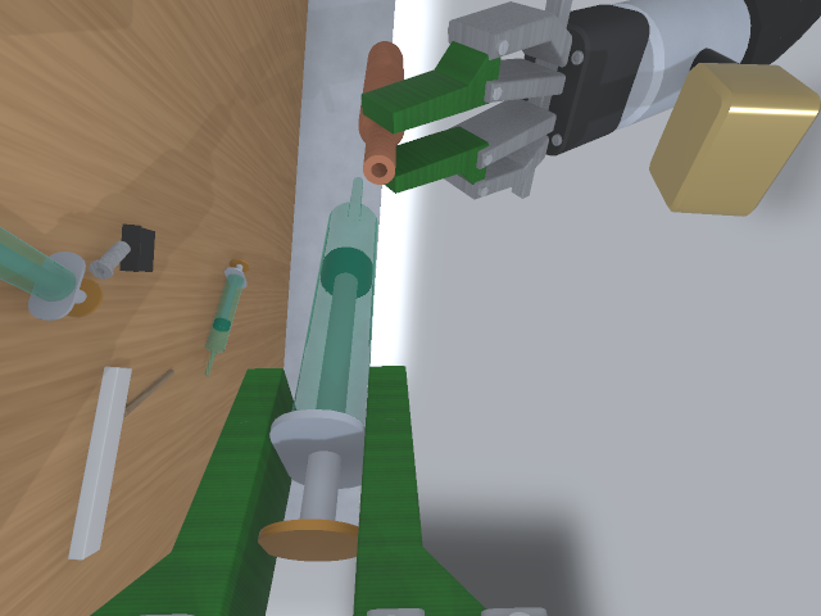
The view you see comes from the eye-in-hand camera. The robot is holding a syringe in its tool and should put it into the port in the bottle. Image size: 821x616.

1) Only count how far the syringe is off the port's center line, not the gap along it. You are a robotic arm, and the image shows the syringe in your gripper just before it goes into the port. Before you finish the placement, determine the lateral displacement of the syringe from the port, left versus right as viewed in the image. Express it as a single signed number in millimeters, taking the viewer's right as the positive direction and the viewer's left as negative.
-6.7 mm

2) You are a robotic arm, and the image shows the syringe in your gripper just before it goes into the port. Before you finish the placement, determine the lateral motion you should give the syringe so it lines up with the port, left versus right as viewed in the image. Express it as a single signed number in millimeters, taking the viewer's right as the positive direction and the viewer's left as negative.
+6.7 mm

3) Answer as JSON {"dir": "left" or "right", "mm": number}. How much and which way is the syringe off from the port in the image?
{"dir": "left", "mm": 6.7}

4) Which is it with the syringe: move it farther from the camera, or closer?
Move it closer to the camera, 5.0 mm.

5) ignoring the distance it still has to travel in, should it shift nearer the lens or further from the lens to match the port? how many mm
nearer the lens, 5.0 mm

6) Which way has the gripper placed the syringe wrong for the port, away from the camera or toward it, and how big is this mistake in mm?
Away from the camera, 5.0 mm.
